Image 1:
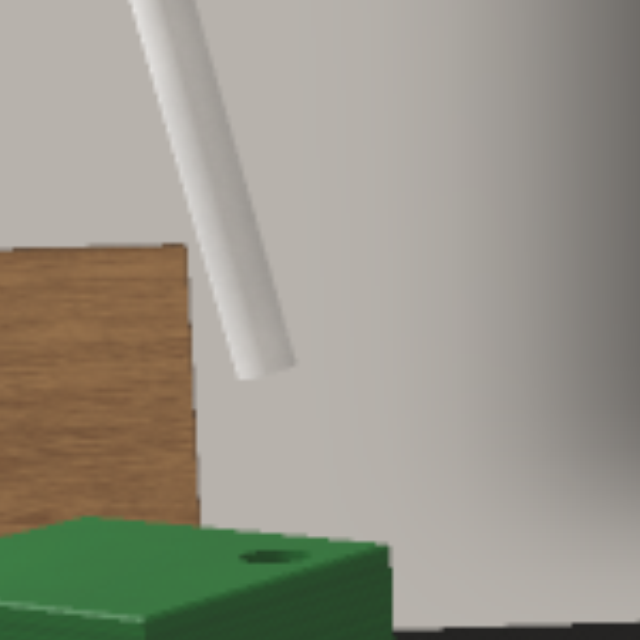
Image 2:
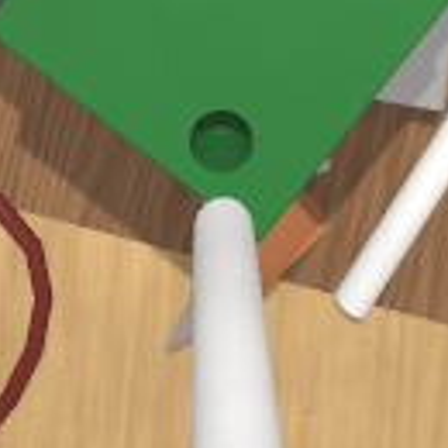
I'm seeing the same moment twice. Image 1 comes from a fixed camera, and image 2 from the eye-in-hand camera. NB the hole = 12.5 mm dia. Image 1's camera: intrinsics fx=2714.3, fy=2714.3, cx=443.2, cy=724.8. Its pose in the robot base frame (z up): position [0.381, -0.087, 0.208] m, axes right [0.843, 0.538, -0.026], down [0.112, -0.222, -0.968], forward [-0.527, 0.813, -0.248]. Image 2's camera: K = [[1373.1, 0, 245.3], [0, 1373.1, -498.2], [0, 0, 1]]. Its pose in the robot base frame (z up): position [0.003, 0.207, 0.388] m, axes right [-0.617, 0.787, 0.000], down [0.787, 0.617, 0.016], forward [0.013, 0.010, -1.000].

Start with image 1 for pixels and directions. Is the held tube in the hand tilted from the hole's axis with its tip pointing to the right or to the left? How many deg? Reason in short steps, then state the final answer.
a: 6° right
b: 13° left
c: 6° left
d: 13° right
Tip at (267, 372)
50 mm back along its center line: (184, 78)
If it were straight, that would be at (254, 68)
The difference has a component of 70.7 px to the left
At about 6.08 px/mm, that's 70.7 / 6.08 = 11.6 mm
Its rear end leans asin(11.6 / 50) = 13° that way, so its tip points to the right
Answer: d
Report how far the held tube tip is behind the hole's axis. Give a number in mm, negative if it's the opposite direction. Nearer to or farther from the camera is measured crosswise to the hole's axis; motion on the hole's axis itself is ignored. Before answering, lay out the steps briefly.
Image 1: tip at (267, 372), hole at (275, 556)
Image 2: tip at (223, 229), hole at (221, 141)
Let g be the gap along the axis, d the offset away from image 1's camera, and s the offset to the right in image 1
s ≈ 0.0 mm
In image 1 it looks 31.1 mm out along the axis: 0.98 g + 0.19 d = 31.1
In image 2 it looks 1.0 mm across the axis (right is positive): 1.0 d + 0.01 s = 1.0
Solving: g = 31.5 mm, d = 1.0 mm
Answer: 1.0
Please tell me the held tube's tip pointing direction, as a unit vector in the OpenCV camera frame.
[0.26, 0.94, 0.23]
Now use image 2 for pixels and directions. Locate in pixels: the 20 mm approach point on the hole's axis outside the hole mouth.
(219, 195)
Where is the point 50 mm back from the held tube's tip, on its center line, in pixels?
(230, 339)
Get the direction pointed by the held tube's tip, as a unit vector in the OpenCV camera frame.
[-0.03, 0.22, 0.98]
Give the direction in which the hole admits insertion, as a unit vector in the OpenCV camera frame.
[0.00, -0.02, 1.00]
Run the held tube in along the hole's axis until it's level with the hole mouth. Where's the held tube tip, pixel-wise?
(226, 141)
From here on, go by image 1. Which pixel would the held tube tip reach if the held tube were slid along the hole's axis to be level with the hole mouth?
(275, 555)
